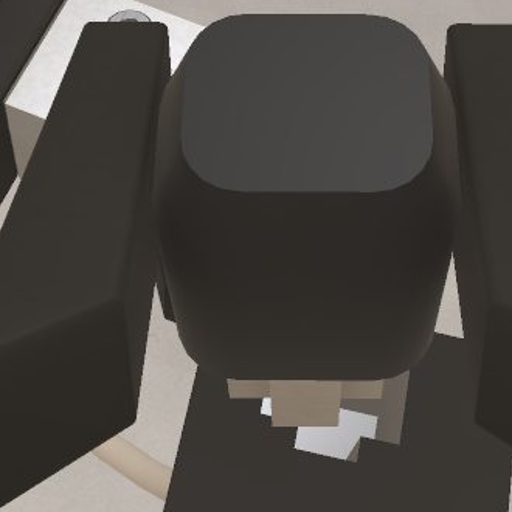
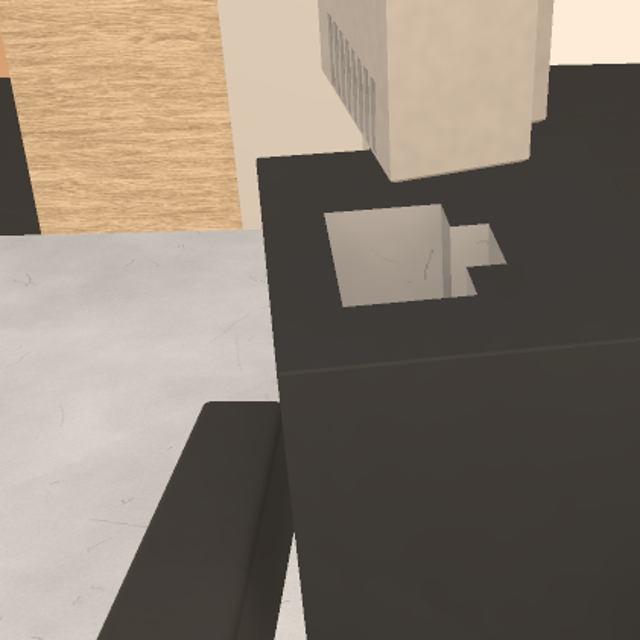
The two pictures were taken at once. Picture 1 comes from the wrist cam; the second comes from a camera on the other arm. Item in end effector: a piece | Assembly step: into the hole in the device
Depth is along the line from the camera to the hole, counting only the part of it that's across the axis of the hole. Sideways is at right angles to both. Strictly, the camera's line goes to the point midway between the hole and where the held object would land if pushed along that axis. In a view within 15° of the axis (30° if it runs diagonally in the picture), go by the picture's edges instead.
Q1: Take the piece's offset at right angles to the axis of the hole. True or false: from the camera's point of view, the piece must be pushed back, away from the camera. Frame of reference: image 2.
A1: True
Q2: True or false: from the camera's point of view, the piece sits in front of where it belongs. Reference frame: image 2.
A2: True
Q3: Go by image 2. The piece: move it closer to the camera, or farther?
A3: Farther
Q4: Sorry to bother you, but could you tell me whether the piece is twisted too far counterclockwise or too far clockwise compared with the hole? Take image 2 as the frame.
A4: Counterclockwise
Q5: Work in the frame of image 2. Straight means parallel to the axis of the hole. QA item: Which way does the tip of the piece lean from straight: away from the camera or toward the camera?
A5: The tip leans 8.0° away from the camera.
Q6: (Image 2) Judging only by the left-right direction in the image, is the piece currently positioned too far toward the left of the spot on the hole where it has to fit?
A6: No
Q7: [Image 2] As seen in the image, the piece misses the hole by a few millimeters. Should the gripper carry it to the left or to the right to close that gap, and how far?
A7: To the left, 2 mm
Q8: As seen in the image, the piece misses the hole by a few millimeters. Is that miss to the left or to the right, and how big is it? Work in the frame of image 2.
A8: To the right, 2 mm
